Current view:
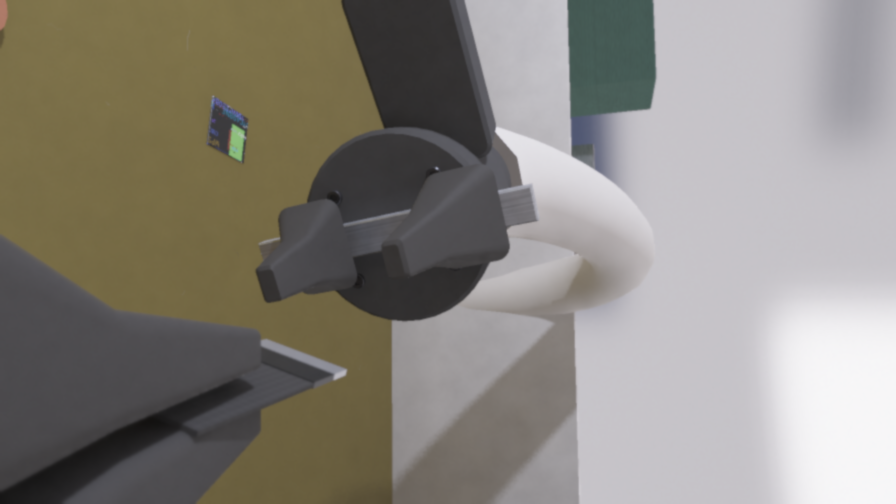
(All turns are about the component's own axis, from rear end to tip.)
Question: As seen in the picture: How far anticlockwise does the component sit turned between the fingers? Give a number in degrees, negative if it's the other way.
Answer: -16
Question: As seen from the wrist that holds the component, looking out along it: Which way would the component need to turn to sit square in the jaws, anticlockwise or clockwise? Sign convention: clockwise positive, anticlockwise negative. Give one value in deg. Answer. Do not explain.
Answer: -16
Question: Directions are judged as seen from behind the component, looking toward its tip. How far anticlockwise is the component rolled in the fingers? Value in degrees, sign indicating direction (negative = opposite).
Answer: -16
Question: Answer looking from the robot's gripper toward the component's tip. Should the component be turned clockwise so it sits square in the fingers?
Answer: no
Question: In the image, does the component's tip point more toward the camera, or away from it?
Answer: away
